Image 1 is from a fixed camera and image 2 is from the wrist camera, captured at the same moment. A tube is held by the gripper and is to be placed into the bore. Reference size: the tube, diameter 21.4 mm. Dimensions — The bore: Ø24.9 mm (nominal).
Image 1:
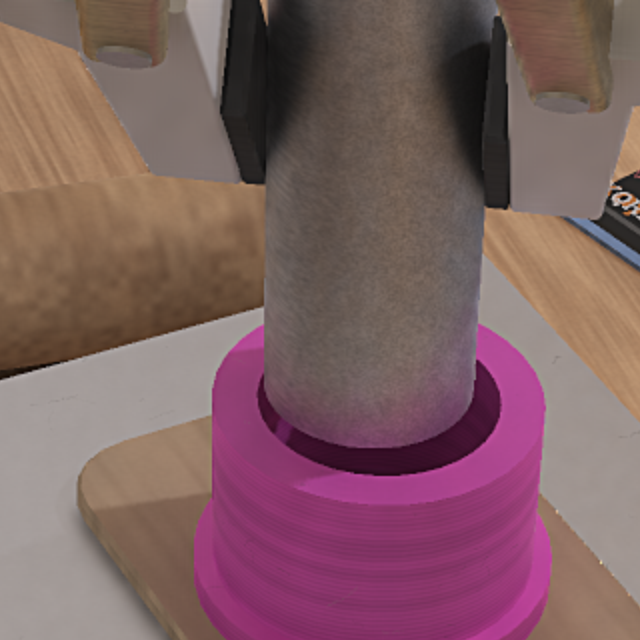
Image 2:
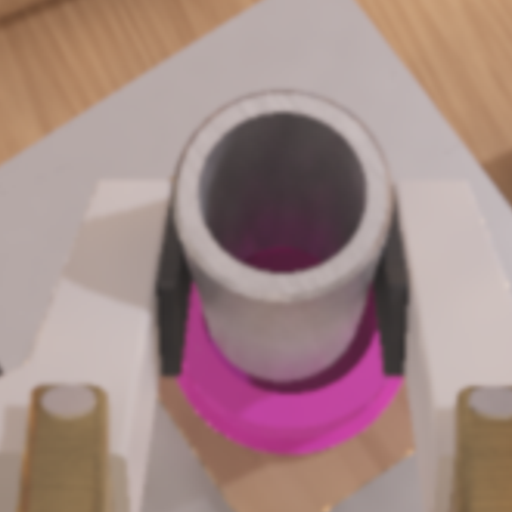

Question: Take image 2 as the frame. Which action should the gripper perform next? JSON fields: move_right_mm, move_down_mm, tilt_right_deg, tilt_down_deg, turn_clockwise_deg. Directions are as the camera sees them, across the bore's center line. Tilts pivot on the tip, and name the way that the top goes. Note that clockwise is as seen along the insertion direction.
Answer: {"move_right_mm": 1.1, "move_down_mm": 0.0, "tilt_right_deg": 0, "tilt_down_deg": 0, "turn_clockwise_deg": 0}

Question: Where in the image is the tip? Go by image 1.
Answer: x=369, y=382

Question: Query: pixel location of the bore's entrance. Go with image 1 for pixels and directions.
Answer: x=379, y=398

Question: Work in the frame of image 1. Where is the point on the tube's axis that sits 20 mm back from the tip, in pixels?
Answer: x=374, y=220

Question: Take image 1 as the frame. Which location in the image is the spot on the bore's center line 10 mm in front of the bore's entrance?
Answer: x=382, y=320

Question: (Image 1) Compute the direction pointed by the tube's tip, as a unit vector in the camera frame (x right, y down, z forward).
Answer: [-0.11, 0.72, 0.68]

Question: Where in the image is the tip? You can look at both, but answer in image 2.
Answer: x=282, y=304

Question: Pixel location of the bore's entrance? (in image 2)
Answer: x=290, y=306

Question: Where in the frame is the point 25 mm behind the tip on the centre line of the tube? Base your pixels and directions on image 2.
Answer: x=282, y=265

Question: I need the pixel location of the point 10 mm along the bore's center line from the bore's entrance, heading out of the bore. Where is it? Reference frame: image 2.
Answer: x=291, y=292

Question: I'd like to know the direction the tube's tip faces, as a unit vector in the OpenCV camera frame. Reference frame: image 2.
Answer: [0.02, 0.25, 0.97]

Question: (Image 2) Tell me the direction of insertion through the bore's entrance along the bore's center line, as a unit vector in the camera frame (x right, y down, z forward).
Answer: [0.02, 0.25, 0.97]

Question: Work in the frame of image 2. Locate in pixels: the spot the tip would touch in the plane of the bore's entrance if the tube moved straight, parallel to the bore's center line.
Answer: x=282, y=306

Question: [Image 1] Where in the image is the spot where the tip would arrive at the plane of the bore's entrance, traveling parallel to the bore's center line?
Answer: x=368, y=397
